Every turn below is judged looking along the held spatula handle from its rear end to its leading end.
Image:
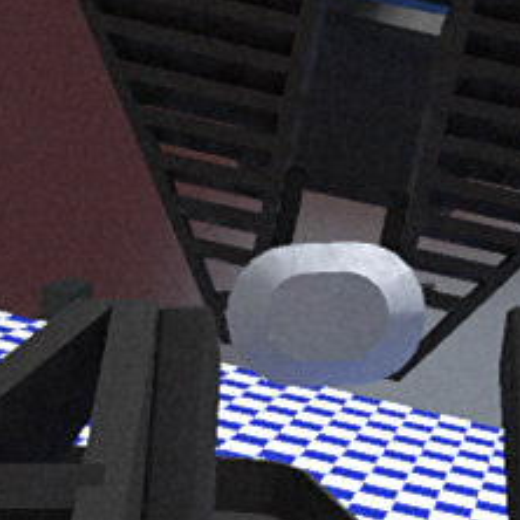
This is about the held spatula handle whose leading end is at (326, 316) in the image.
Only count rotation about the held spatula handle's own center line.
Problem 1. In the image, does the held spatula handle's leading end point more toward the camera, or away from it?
Toward
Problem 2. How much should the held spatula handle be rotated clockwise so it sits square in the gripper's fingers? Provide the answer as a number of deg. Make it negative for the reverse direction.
-15.0
